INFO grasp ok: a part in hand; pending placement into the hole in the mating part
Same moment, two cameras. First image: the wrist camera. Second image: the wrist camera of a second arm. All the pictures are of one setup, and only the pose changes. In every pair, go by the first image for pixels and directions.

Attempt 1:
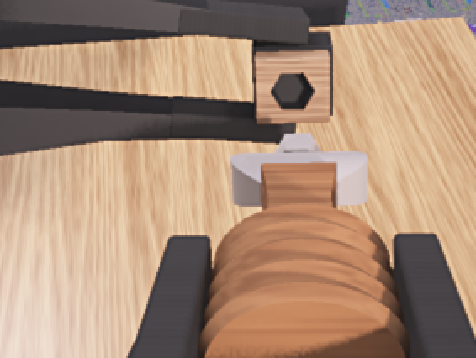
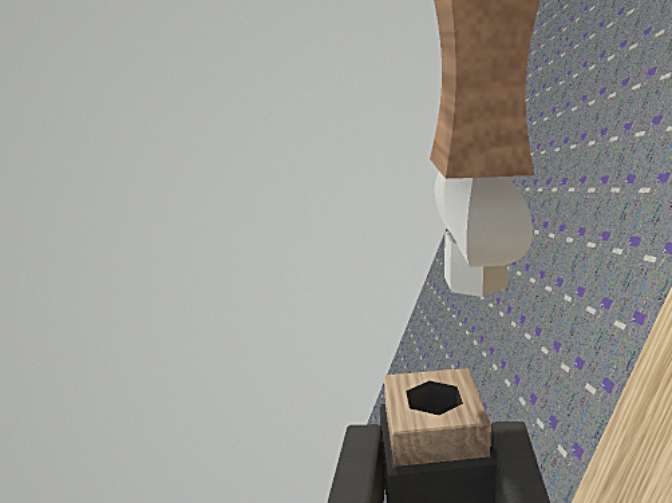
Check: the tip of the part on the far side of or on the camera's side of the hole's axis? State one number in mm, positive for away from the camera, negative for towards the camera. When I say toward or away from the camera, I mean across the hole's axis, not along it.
9.2
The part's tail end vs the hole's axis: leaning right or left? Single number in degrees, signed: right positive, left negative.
0
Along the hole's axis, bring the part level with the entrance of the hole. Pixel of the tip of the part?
(297, 119)

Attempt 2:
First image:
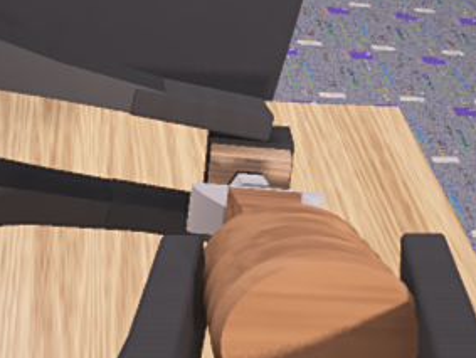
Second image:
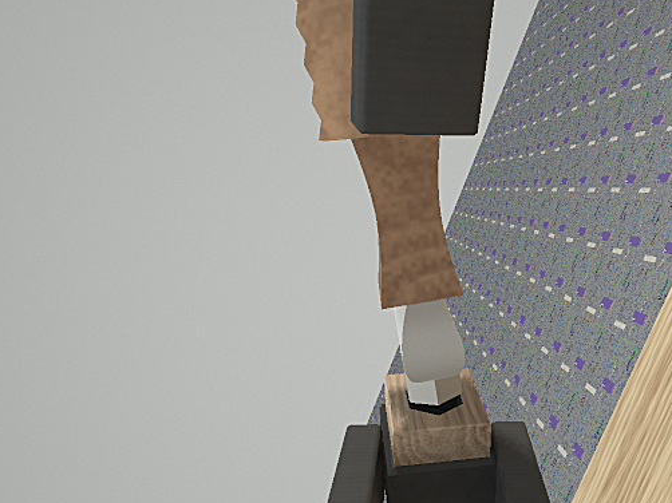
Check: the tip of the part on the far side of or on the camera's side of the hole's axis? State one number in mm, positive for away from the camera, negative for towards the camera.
0.1
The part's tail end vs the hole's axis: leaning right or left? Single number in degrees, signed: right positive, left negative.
7
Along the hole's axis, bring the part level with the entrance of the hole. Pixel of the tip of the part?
(247, 192)
